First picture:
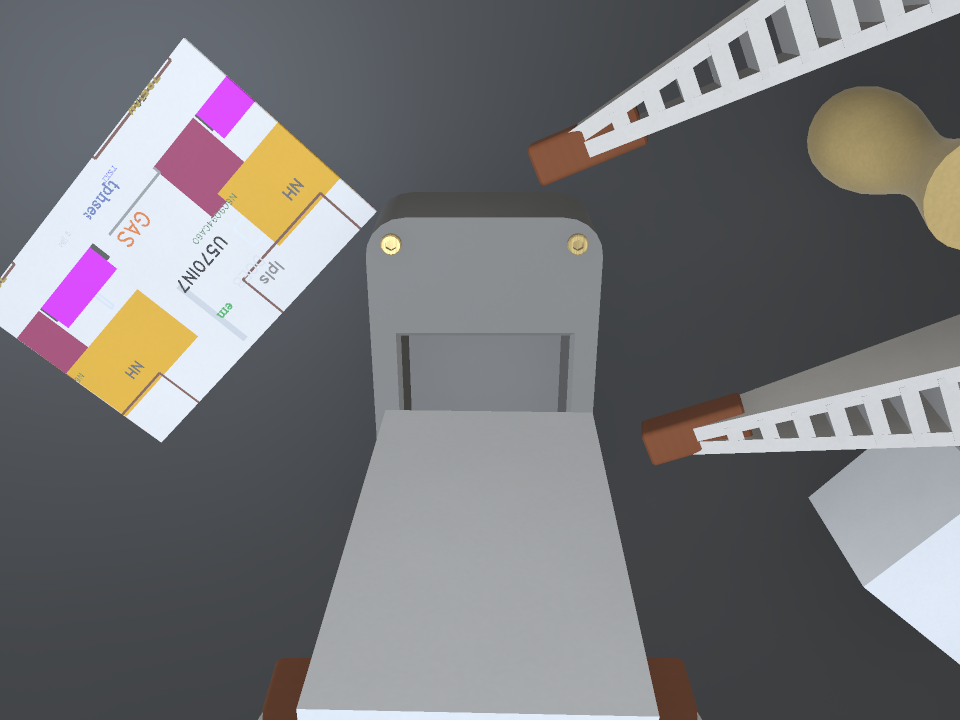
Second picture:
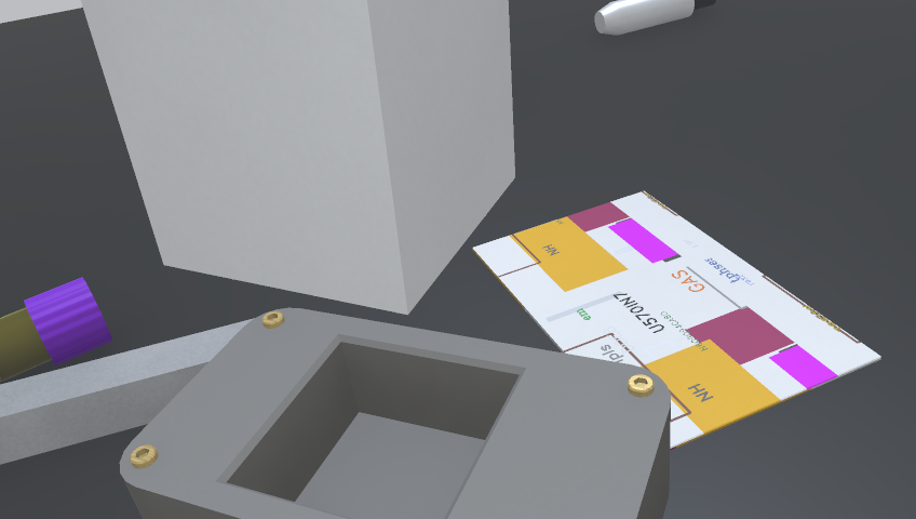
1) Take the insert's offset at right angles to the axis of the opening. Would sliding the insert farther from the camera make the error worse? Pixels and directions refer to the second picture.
No
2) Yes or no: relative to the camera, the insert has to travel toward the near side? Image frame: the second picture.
No
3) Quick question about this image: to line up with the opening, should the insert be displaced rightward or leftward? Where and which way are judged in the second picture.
It should be displaced leftward.
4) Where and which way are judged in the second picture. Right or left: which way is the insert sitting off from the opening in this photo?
right
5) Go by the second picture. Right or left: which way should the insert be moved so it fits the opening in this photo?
left
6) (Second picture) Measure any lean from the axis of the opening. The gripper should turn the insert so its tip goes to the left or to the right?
So the tip goes to the right.
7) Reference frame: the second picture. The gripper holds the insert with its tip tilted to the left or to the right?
The tip is tilted to the left.
